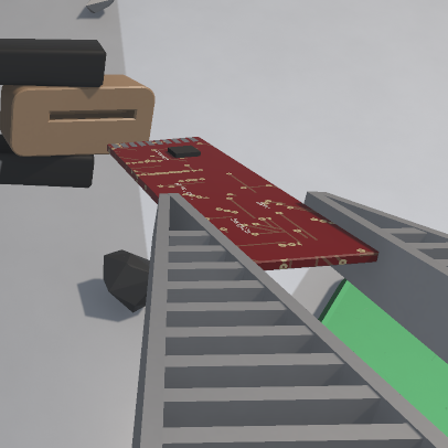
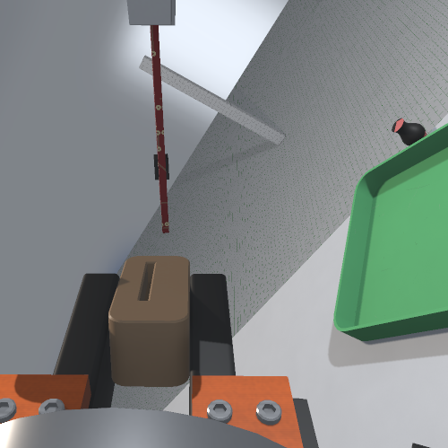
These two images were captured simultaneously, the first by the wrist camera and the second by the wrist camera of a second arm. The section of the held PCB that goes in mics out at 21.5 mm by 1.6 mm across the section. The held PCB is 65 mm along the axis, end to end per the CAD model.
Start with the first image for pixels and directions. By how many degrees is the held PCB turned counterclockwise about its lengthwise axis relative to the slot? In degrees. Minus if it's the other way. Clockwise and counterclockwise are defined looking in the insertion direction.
5
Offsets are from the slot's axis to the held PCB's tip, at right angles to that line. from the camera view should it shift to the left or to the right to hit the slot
to the left
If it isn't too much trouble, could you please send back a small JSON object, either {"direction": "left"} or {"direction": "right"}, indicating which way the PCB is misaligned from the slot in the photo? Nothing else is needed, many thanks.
{"direction": "right"}
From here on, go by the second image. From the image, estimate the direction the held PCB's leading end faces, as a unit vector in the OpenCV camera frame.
[0.03, 0.92, 0.40]
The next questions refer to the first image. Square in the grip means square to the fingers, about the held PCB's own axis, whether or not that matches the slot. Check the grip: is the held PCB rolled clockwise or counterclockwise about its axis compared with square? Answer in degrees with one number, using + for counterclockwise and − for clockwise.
5
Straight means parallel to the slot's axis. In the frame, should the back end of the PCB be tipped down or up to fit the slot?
down
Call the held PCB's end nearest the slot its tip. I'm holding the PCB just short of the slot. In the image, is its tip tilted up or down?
Down
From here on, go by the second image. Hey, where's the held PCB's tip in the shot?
x=164, y=216
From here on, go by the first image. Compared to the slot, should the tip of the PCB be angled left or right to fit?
Left.
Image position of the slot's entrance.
x=92, y=115
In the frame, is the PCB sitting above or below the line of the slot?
Below
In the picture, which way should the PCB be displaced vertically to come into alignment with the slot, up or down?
Up
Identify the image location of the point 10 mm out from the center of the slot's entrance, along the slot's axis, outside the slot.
x=105, y=126
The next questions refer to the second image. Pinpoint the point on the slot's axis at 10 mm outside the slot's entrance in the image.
x=146, y=241
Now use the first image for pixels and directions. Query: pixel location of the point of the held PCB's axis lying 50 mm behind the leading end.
x=250, y=222
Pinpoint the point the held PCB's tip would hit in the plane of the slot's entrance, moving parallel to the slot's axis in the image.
x=132, y=129
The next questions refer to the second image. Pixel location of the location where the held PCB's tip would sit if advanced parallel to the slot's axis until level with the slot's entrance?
x=165, y=262
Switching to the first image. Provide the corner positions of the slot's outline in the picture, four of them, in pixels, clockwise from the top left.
x=50, y=112, x=135, y=110, x=134, y=118, x=49, y=120
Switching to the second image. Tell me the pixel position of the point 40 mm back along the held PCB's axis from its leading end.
x=155, y=53
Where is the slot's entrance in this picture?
x=147, y=279
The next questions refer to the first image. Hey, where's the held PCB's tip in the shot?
x=152, y=143
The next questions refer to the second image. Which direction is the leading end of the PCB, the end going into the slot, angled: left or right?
right
